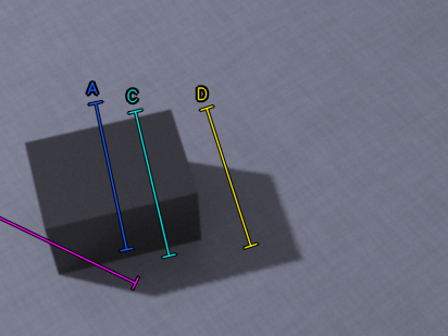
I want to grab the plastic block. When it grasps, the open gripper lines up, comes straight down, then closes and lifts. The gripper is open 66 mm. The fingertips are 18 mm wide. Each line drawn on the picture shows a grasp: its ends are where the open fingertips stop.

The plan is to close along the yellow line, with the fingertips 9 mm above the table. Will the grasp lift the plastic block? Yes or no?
No
